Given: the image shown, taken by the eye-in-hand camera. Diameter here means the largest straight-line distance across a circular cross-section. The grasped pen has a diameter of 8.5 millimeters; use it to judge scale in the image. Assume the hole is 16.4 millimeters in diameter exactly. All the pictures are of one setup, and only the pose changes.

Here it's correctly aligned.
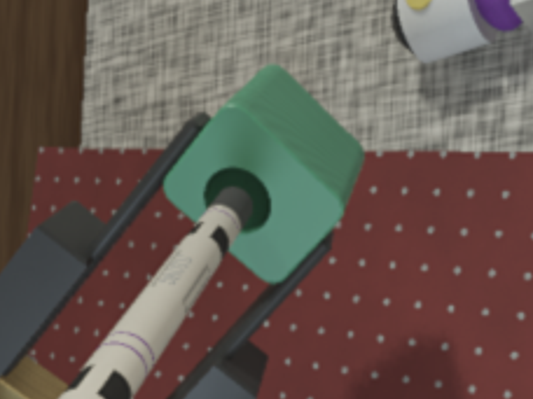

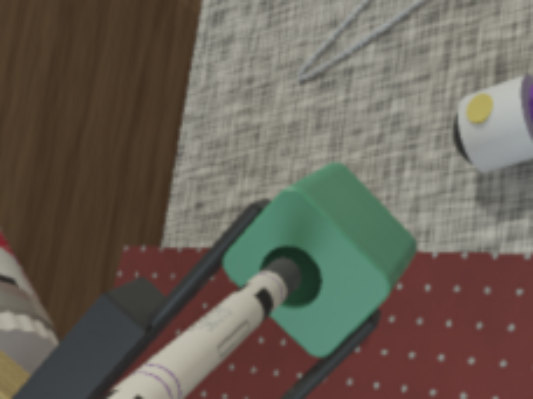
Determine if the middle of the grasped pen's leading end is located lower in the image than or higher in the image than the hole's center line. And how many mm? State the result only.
1.9 mm higher
